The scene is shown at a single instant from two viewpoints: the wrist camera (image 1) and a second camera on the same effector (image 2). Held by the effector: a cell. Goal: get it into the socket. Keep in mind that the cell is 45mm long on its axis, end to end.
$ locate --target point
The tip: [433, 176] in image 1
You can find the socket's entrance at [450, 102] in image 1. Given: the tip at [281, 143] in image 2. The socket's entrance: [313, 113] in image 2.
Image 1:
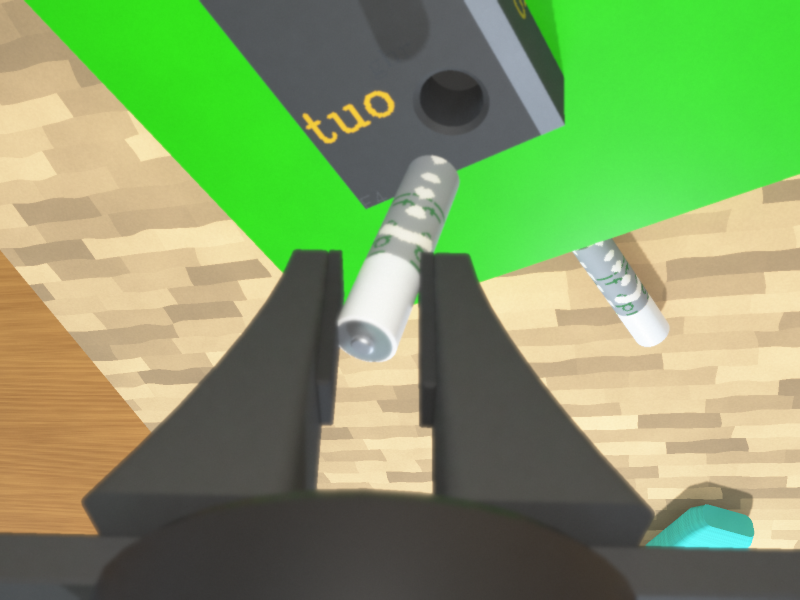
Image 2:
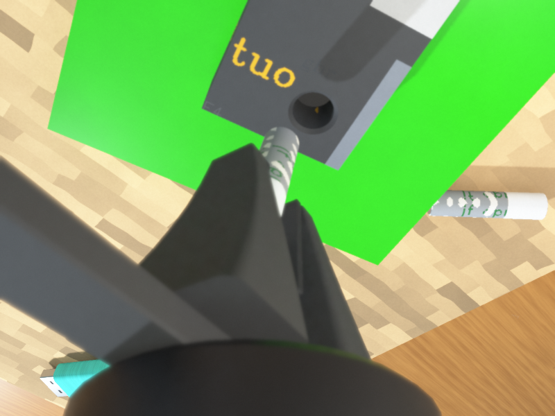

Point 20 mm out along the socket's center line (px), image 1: [440, 163]
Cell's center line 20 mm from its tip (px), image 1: [405, 243]
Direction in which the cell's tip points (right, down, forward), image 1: [0.28, -0.69, 0.66]
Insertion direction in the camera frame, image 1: [0.14, -0.72, 0.68]
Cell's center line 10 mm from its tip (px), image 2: [276, 158]
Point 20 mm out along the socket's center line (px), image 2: [311, 150]
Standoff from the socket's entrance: 12.1 mm
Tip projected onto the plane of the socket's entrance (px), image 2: [284, 121]
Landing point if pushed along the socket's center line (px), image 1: [440, 141]
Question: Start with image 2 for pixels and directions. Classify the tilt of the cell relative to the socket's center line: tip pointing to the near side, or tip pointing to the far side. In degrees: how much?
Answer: 7 deg to the far side
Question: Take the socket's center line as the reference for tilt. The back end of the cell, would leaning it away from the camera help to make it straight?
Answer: Yes
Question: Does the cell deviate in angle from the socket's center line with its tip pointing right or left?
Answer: Right
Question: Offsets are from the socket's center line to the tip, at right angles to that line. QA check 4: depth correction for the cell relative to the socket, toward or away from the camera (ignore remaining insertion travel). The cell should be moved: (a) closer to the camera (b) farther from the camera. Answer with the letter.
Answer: a
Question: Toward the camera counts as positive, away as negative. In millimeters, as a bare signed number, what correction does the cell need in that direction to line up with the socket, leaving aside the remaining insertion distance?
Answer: 3.7
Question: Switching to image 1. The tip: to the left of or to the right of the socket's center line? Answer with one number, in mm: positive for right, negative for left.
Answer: -0.8
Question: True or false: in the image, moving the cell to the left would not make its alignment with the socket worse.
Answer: False
